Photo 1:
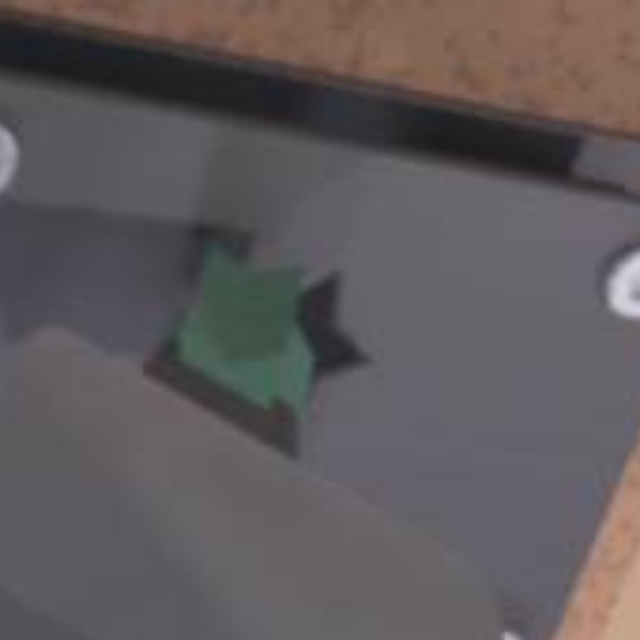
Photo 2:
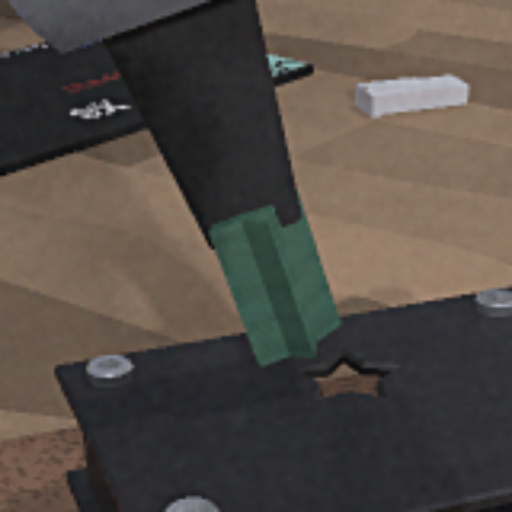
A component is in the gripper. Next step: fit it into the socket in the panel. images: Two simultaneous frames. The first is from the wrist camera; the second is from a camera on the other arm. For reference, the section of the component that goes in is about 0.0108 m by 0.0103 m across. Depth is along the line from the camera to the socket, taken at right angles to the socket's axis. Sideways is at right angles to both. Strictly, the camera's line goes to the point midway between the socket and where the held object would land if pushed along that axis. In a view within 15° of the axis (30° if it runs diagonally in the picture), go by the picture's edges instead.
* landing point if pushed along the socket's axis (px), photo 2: x=295, y=370
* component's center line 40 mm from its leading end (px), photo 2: x=176, y=10
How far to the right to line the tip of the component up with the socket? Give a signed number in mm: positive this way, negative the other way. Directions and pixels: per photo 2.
6.1
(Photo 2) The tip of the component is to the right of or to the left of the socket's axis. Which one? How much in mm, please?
left, 6.1 mm
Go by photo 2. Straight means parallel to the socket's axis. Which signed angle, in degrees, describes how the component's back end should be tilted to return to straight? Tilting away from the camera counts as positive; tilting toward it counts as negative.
+7°
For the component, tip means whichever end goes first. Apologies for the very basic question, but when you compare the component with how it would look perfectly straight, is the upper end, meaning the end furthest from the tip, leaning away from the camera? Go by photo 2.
No
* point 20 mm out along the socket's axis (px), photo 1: x=354, y=473
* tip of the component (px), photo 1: x=245, y=314
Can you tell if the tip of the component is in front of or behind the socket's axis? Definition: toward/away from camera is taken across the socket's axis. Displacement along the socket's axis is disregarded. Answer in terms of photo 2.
behind
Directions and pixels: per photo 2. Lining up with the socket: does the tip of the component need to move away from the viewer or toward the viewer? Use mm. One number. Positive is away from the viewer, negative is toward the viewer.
-1.1
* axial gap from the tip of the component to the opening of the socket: 3.9 mm
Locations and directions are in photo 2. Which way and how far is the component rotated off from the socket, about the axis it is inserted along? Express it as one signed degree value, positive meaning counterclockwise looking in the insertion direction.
-14°
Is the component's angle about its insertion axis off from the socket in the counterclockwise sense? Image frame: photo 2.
No.
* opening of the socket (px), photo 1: x=289, y=346
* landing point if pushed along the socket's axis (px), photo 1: x=235, y=292
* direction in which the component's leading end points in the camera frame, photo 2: [0.31, 0.76, 0.58]
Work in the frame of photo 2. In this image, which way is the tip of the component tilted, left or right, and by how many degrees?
Right, 16 degrees
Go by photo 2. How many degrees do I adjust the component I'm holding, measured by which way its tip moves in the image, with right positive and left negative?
-16°
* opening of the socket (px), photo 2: x=347, y=374
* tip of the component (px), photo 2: x=295, y=340
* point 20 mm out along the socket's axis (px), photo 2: x=350, y=210
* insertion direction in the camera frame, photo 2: [0.02, 0.86, 0.51]
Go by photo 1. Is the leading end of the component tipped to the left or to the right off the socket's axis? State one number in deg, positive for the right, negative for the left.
13
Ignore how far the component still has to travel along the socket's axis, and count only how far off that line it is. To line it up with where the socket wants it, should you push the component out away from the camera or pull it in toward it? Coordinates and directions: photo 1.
Push out
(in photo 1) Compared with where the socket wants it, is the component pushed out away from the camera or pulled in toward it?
Pulled in
